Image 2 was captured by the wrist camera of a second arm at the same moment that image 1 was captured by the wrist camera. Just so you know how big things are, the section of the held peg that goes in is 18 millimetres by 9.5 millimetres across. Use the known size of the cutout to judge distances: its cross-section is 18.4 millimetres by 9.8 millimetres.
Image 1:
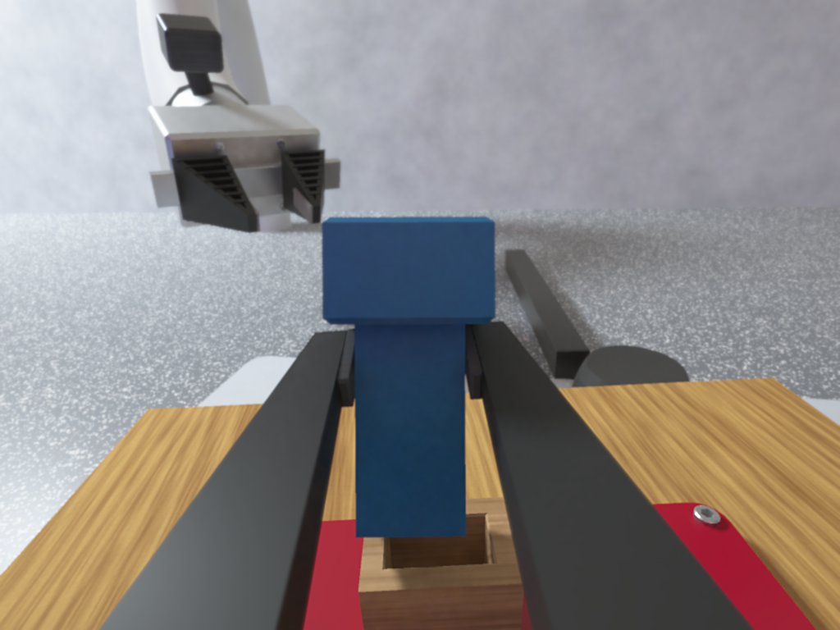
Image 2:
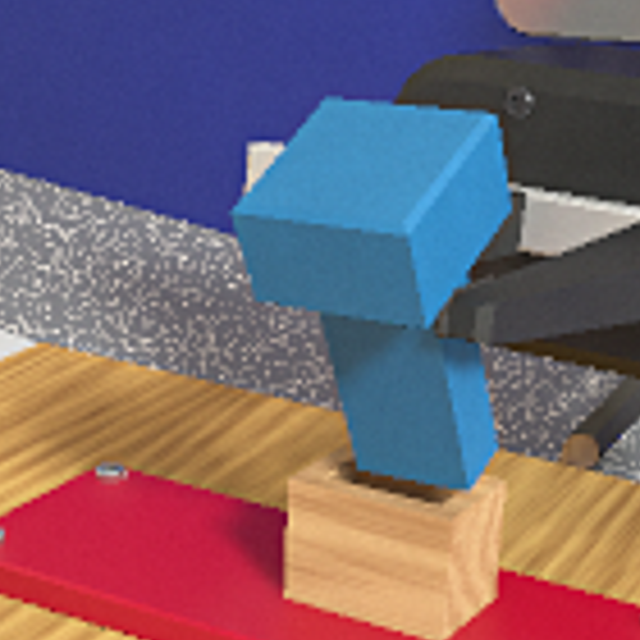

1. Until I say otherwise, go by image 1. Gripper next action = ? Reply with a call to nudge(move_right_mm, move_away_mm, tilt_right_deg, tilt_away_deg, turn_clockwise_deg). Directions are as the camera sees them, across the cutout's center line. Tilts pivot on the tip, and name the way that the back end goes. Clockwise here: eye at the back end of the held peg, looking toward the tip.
nudge(4.5, 0.0, -3, -24, 0)
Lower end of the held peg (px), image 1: (411,523)
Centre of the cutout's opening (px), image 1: (437,539)
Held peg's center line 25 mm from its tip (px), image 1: (410,379)
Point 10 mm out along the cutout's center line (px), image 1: (436,497)
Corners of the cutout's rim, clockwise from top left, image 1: (387,519), (485,514), (494,561), (384,567)
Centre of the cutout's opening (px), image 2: (397,479)
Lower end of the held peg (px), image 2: (427,458)
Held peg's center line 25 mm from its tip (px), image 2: (397,320)
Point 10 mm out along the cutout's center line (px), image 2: (401,414)
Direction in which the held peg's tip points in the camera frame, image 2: [0.24, 0.66, 0.72]
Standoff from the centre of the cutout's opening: 4.2 mm
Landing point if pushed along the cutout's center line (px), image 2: (425,486)
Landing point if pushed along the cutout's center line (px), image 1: (412,541)
